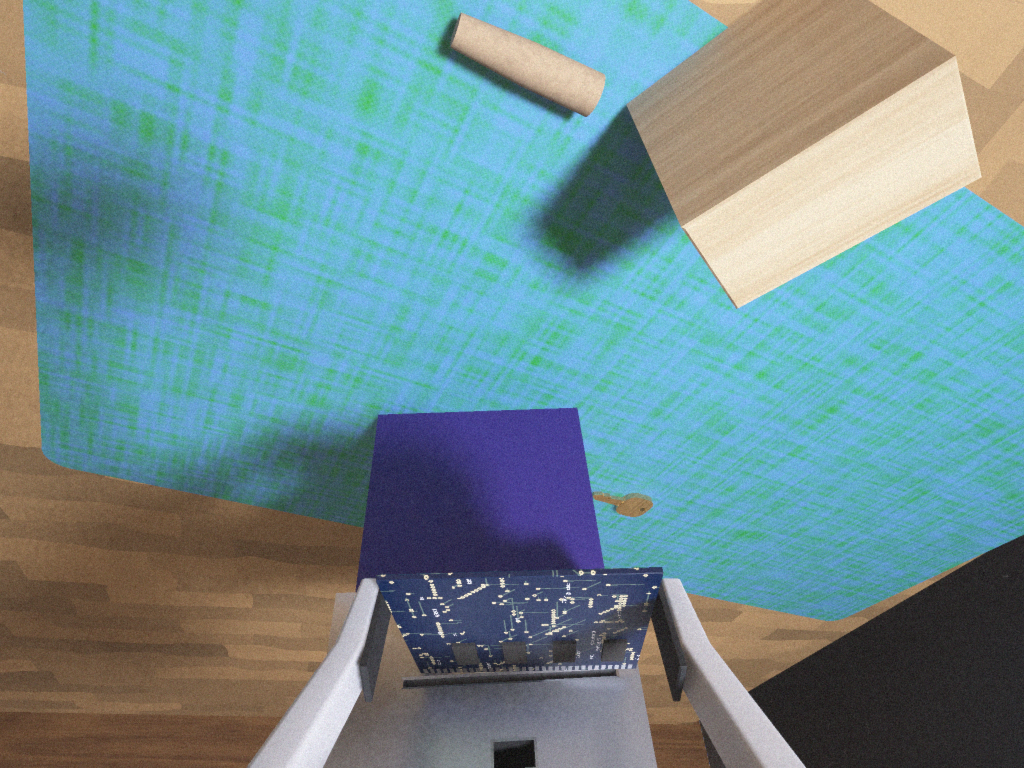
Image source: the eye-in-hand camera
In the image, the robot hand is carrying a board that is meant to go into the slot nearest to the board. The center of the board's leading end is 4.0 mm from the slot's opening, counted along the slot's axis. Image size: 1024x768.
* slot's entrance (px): x=510, y=677
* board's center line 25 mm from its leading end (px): x=524, y=637
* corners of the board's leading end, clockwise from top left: x=425, y=668, x=631, y=663, x=631, y=669, x=424, y=673
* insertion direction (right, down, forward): [-0.01, 0.69, 0.73]
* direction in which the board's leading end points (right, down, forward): [0.05, 0.68, 0.73]
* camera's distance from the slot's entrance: 20.8 cm
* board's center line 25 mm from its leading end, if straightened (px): x=530, y=637
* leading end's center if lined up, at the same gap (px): x=510, y=673
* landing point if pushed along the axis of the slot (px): x=527, y=672
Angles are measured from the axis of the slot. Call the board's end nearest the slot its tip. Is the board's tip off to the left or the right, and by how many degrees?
The right, 3°
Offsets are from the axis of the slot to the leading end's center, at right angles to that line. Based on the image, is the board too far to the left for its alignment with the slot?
No
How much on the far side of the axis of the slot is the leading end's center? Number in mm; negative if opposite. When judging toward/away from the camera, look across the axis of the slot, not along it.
1.6
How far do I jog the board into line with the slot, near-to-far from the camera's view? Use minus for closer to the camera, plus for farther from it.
-1.6 mm
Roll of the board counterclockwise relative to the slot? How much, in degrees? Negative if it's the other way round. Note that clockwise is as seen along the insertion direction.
-3
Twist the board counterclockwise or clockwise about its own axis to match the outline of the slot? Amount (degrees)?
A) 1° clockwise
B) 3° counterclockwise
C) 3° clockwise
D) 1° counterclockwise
B
